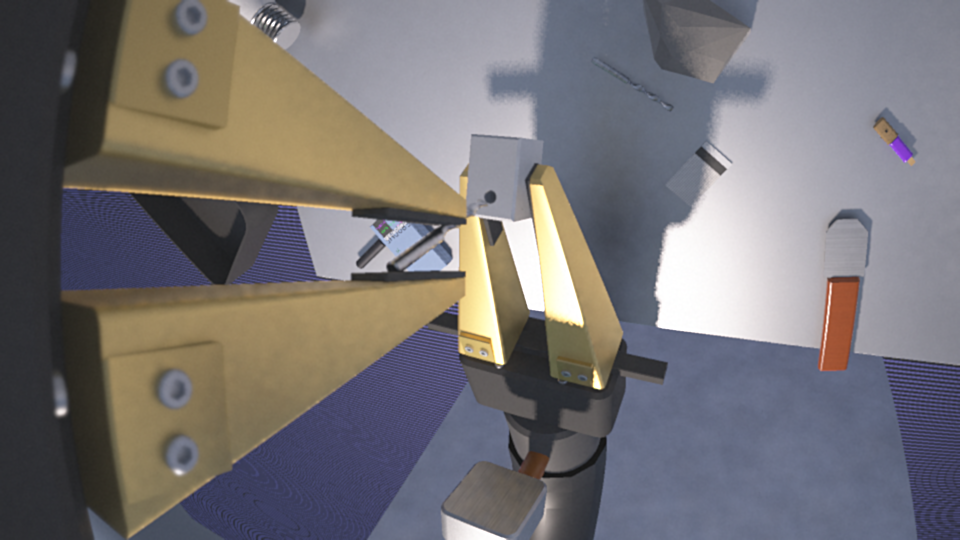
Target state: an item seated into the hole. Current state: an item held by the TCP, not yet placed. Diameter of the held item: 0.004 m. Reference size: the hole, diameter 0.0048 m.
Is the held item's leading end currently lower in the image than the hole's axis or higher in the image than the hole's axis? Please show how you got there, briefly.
Leading end at (482,202), hole at (490,196)
Gap along the axis ≈ 14.9 mm
Pushed straight in, it lands at (501,200)
Its miss has a component of 4.5 px down in the image
Scale that way ≈ 2.9 px/mm
Offset = 4.5 / 2.9 = 1.6 mm
Answer: Lower
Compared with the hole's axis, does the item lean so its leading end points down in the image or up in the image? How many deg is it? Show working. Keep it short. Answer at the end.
Leading end at (482,202)
50 mm back along its center line: (395,266)
If it were straight, that would be at (390,215)
The difference has a component of 51.7 px down in the image
At about 4.16 px/mm, that's 51.7 / 4.16 = 12.4 mm
Its back end leans asin(12.4 / 50) = 14° that way, so its leading end points up in the image
Answer: Up, 14°
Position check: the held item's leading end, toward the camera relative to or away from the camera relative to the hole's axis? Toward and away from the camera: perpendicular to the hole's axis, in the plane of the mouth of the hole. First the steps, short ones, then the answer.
Leading end at (482,202), hole at (490,196)
Gap along the axis ≈ 14.9 mm
Pushed straight in, it lands at (501,200)
Its miss has a component of 11.1 px toward the camera
Scale that way ≈ 2.64 px/mm
Offset = 11.1 / 2.64 = 4.2 mm
Answer: Toward
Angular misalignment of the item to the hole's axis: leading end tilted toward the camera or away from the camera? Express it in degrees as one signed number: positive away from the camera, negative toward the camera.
-2
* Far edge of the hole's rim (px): (484,197)
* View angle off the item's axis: 31°
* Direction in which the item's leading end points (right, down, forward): [0.43, -0.41, 0.81]
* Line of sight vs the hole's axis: 25°
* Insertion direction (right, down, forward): [0.44, -0.17, 0.88]
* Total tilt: 14°
